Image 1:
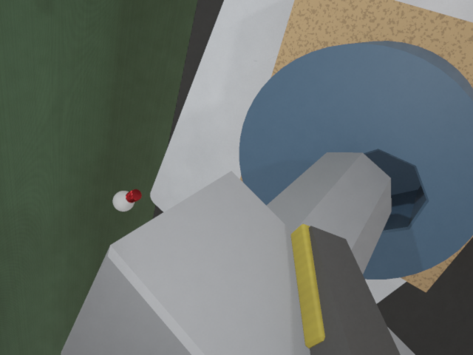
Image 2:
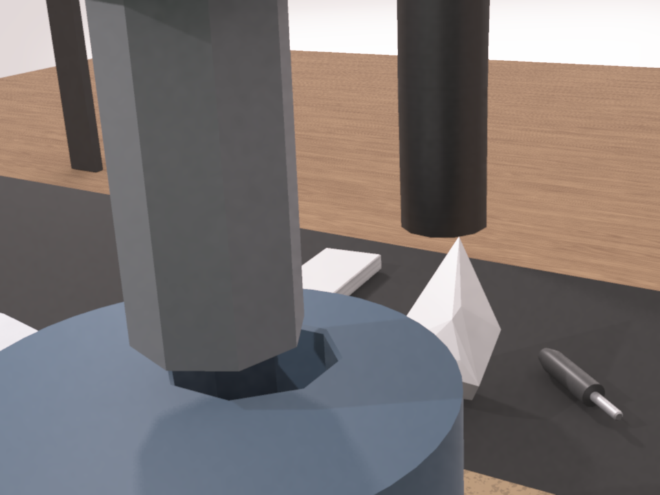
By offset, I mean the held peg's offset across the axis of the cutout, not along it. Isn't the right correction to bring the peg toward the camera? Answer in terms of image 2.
No
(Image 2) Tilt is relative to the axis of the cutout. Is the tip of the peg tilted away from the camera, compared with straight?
Yes
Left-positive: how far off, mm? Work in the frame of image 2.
7.2 mm
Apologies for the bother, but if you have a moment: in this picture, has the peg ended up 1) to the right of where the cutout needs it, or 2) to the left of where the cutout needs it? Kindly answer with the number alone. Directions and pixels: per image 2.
2
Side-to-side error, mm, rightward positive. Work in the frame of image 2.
-7.2 mm
